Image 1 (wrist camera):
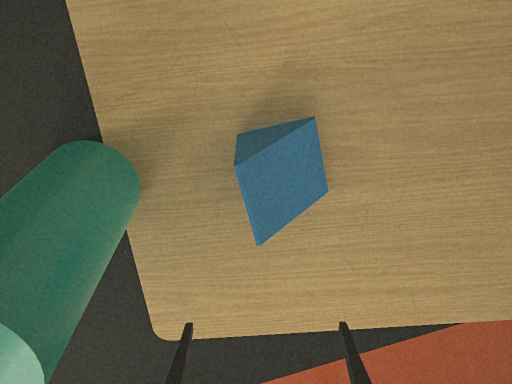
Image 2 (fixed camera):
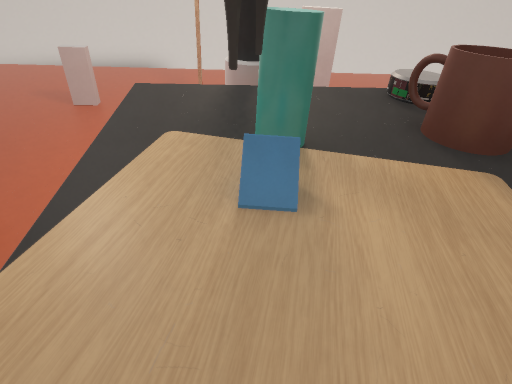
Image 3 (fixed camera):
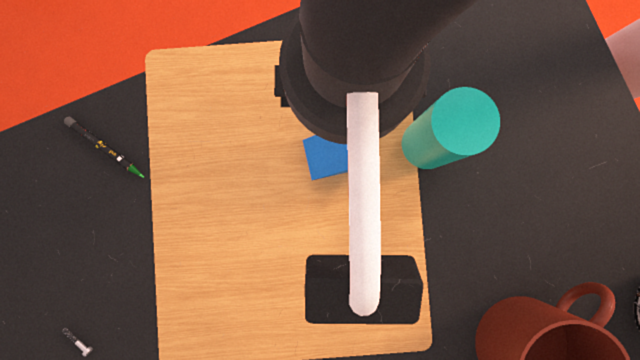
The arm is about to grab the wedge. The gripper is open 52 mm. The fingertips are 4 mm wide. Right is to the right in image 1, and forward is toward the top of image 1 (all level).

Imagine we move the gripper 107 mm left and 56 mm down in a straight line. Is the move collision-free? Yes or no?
No
